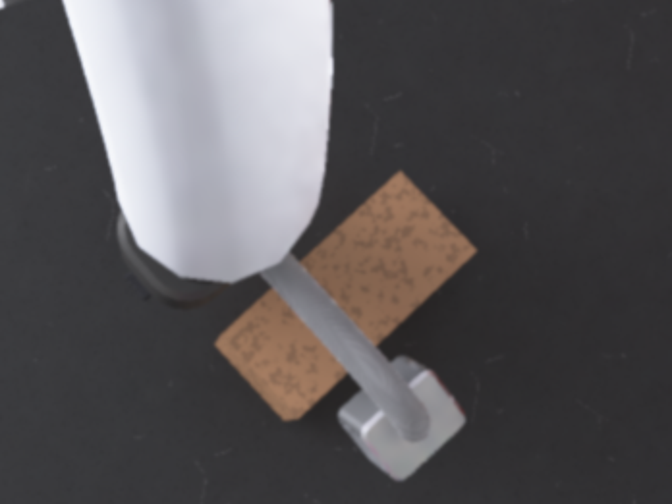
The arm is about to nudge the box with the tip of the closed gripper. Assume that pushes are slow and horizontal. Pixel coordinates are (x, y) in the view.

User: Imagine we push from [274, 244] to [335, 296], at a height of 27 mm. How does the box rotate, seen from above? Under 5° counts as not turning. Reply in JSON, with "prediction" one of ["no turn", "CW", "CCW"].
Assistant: {"prediction": "no turn"}
